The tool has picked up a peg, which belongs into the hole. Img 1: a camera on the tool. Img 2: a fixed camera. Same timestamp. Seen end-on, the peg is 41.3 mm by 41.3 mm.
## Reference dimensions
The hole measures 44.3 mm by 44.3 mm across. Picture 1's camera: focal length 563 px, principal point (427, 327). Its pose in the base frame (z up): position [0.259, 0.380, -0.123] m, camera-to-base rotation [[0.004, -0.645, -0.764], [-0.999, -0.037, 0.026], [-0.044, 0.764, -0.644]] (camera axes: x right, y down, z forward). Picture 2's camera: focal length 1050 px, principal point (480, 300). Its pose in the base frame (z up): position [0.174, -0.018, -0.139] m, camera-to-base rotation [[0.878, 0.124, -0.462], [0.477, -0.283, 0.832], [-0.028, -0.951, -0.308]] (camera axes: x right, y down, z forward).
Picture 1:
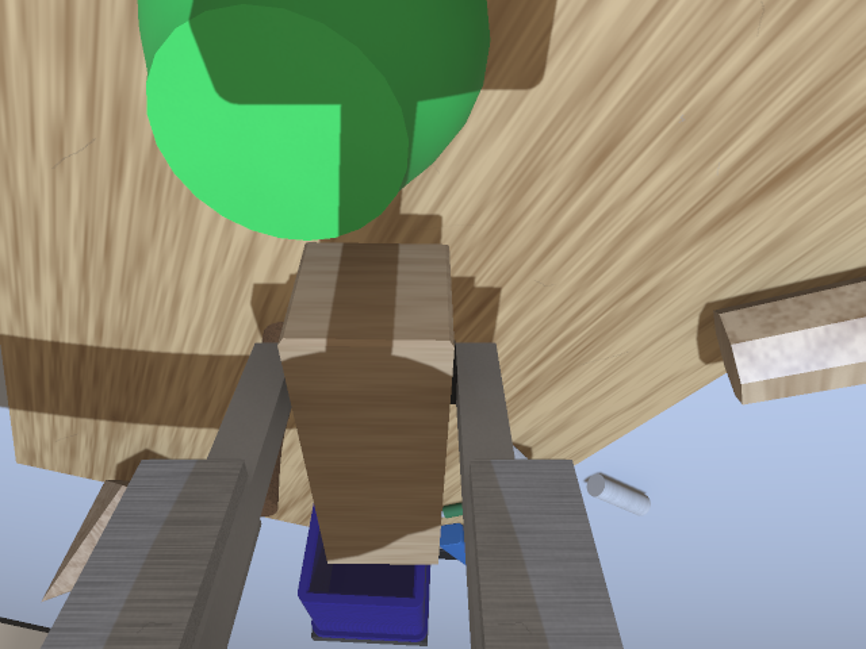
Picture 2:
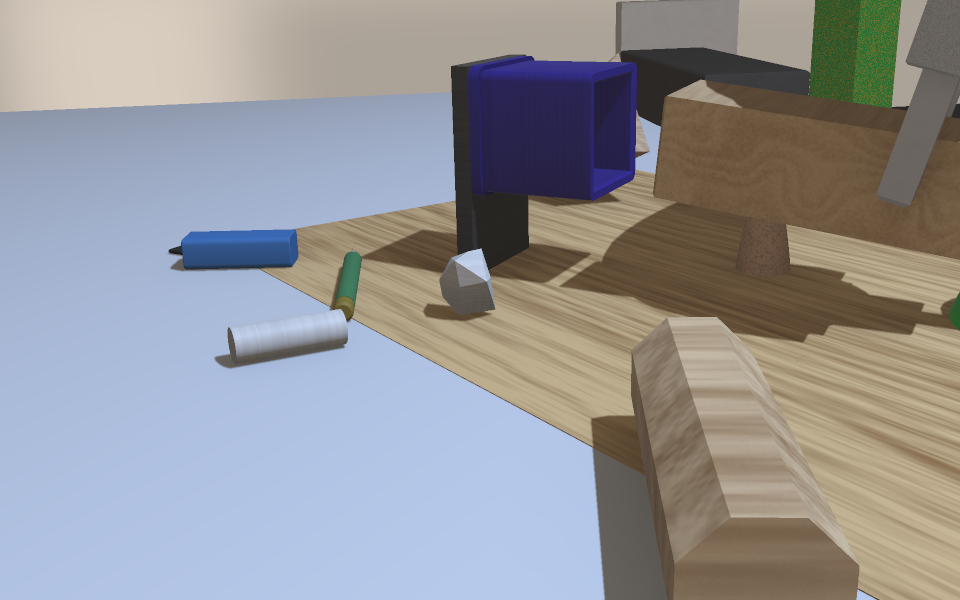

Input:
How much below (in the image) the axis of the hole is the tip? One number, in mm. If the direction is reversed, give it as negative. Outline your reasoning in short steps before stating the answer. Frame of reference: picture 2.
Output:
Tip at (675, 136), hole at (614, 129)
Gap along the axis ≈ 30.8 mm
Pushed straight in, it lands at (605, 133)
Its miss has a component of 3.6 px toward the bottom of the picture
Scale that way ≈ 2.35 px/mm
Offset = 3.6 / 2.35 = 1.5 mm
Answer: 1.5
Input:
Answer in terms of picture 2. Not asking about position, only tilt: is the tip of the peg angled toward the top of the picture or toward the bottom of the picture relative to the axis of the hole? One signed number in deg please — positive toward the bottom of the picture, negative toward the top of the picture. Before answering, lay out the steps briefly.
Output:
Tip at (675, 136)
50 mm back along its center line: (796, 158)
If it were straight, that would be at (798, 143)
The difference has a component of 14.8 px toward the bottom of the picture
At about 2.59 px/mm, that's 14.8 / 2.59 = 5.7 mm
Its back end leans asin(5.7 / 50) = 7° that way, so its tip points toward the top of the picture
Answer: -7
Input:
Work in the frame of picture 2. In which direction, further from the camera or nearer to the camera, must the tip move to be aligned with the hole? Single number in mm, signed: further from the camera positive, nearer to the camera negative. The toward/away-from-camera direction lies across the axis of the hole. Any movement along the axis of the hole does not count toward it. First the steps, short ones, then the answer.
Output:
Picture 2: tip at (675, 136), hole at (614, 129)
Picture 1: tip at (385, 514), hole at (366, 540)
Let g be the gap along the axis, d the offset away from picture 2's camera, and s the offset downward in picture 2
s ≈ 1.5 mm
In picture 2 it looks 25.0 mm out along the axis: 0.93 g + 0.36 d = 25.0
In picture 1 it looks 9.7 mm across the axis (right is positive): -0.88 d + 0.48 s = 9.7
Solving: g = 30.8 mm, d = -10.2 mm
Answer: 10.2
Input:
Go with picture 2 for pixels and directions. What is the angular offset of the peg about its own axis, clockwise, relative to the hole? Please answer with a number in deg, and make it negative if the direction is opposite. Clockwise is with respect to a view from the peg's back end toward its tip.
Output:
-3
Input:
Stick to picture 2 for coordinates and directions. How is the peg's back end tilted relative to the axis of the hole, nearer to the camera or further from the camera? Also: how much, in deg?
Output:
0 deg
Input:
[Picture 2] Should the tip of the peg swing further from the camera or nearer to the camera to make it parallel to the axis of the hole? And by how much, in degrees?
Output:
0 deg
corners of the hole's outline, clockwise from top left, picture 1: (325, 490), (418, 494), (413, 595), (308, 590)
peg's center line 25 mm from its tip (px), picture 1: (383, 481)
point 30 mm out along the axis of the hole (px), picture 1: (360, 513)
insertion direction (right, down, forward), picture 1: [0.00, 0.64, 0.76]
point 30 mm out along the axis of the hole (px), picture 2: (681, 133)
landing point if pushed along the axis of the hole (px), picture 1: (389, 541)
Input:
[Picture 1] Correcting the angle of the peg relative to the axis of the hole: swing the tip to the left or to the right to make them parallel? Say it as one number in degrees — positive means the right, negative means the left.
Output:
2
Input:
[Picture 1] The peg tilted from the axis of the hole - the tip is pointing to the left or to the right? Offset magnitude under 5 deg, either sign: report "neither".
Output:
neither
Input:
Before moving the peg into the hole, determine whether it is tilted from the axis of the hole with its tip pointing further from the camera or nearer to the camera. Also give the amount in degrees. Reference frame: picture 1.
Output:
6 deg nearer
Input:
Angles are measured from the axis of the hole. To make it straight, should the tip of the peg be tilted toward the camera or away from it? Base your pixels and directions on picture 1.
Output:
The tip should be tilted 6° away from the camera.
